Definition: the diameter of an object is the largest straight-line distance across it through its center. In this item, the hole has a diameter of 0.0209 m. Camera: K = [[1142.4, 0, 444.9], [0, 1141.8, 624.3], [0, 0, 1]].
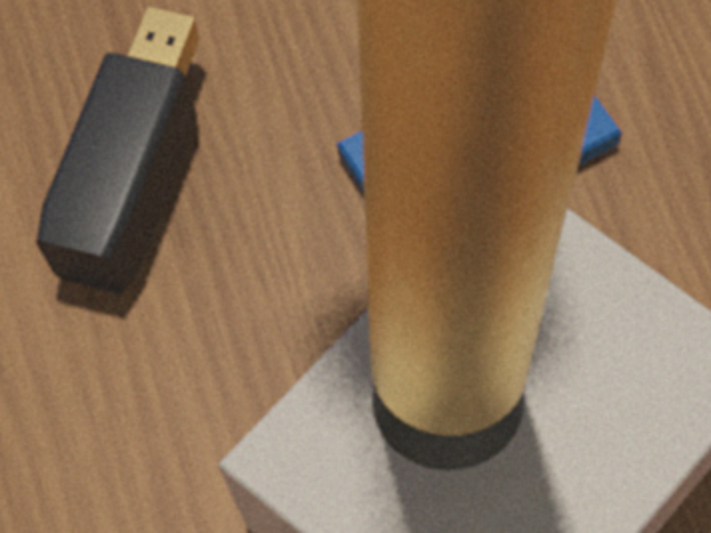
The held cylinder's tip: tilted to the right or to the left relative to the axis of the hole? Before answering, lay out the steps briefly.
Tip at [448, 370]
50 mm back along its center line: [475, 98]
If it were straight, that would be at [455, 103]
The difference has a component of 19.4 px to the right
At about 11.28 px/mm, that's 19.4 / 11.28 = 1.7 mm
Its top leans asin(1.7 / 50) = 2° that way, so its tip points to the left
So: Left

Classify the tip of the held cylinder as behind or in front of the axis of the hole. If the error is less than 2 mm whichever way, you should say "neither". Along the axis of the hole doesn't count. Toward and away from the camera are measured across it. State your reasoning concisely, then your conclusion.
Tip at [448, 370], hole at [448, 399]
Gap along the axis ≈ 6.1 mm
Pushed straight in, it lands at [448, 391]
Its miss has a component of 7.8 px away from the viewer
Scale that way ≈ 6.73 px/mm
Offset = 7.8 / 6.73 = 1.2 mm
So: neither

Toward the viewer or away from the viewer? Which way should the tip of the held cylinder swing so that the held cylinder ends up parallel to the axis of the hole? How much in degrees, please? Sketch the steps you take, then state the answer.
Tip at [448, 370]
50 mm back along its center line: [475, 98]
If it were straight, that would be at [455, 103]
The difference has a component of 5.9 px away from the viewer
At about 9.56 px/mm, that's 5.9 / 9.56 = 0.6 mm
Its top leans asin(0.6 / 50) = 1° that way, so its tip points toward the viewer
So: Away, 1°
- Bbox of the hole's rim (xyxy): [371, 330, 524, 470]
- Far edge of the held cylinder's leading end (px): [450, 314]
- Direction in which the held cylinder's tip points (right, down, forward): [-0.04, 0.27, 0.96]
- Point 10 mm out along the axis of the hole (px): [449, 364]
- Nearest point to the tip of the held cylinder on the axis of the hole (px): [448, 378]
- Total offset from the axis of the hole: 1.2 mm
